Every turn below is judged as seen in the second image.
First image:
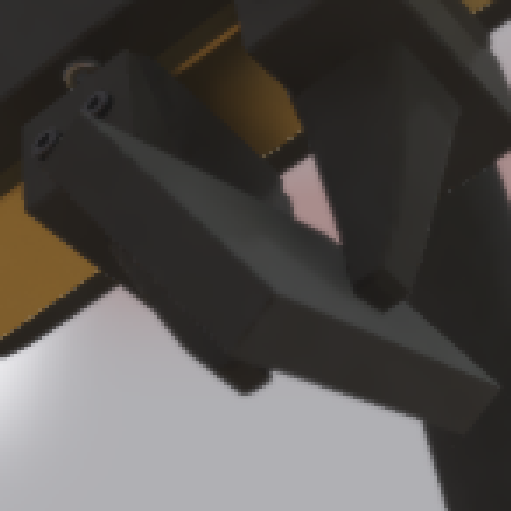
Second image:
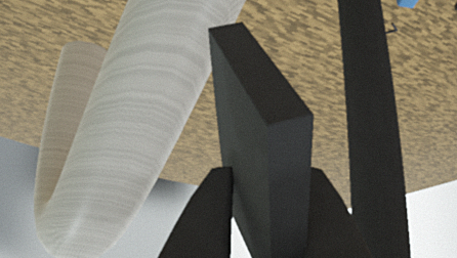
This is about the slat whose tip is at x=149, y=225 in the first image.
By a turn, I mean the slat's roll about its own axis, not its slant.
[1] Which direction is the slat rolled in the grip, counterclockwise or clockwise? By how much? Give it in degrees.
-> counterclockwise, 23°
